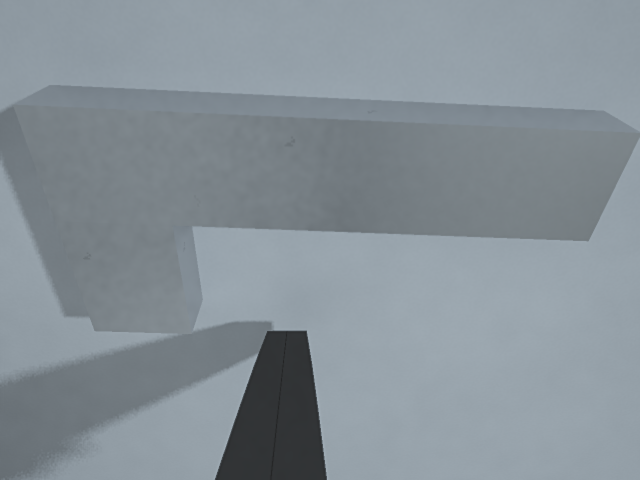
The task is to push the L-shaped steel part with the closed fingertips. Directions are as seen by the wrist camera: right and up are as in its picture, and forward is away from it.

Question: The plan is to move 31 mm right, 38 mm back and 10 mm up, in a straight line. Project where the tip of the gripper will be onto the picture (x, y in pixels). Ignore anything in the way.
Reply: (438, 336)

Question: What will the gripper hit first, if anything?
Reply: Nothing

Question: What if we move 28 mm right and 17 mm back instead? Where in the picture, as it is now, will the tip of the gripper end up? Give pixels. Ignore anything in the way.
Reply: (401, 357)
